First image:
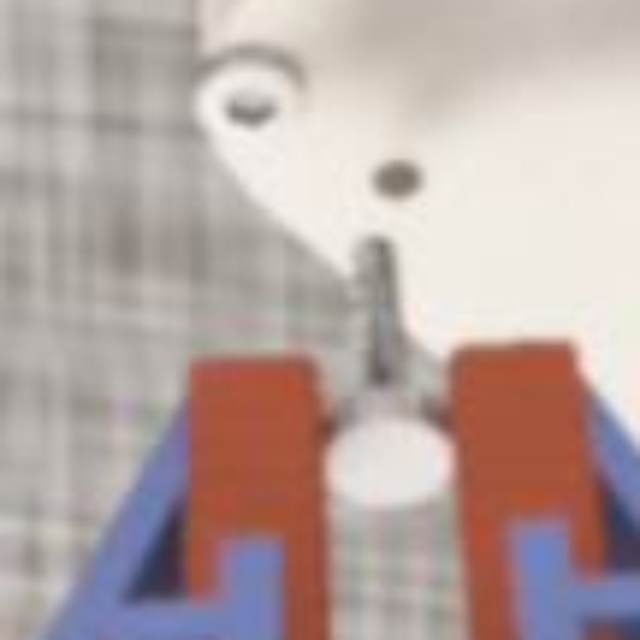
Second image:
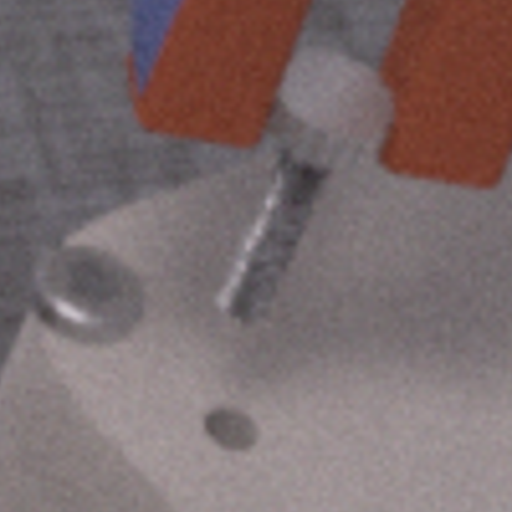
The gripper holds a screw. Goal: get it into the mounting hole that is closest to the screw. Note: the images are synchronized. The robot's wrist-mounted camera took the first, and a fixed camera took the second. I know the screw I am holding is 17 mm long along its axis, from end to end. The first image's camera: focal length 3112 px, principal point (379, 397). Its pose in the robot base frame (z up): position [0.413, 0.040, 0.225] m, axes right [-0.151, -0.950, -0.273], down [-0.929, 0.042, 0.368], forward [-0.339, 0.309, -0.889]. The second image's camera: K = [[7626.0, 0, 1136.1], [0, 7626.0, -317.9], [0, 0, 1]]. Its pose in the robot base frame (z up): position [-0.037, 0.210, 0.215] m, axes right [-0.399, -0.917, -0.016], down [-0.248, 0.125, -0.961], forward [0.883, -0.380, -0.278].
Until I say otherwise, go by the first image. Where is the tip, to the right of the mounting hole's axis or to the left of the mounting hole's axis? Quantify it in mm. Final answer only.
left, 1.7 mm
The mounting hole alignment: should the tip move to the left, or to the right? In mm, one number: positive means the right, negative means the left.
1.7
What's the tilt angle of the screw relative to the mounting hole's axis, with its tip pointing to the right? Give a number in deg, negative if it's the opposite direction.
-1
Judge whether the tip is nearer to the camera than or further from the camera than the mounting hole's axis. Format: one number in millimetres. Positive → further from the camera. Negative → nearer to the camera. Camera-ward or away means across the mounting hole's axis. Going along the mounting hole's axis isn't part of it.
-1.9
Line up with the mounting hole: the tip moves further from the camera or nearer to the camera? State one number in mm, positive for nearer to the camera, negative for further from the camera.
-1.9
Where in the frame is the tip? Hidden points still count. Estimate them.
(373, 250)
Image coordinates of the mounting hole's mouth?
(398, 180)
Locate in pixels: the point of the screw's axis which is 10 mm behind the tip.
(382, 374)
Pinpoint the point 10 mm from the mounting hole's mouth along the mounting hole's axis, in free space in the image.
(406, 296)
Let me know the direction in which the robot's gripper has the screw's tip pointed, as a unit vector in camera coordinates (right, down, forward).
[-0.05, -0.73, 0.69]
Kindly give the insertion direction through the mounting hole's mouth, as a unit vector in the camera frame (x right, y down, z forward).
[-0.04, -0.73, 0.69]
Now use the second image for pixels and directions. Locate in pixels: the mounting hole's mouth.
(231, 429)
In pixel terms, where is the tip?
(241, 304)
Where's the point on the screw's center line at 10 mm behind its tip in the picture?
(297, 180)
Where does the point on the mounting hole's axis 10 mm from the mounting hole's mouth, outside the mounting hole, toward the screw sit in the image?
(284, 307)
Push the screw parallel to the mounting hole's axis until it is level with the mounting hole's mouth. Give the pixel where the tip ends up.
(200, 401)
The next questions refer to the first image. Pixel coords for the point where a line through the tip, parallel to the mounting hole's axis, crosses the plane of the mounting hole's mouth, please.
(367, 159)
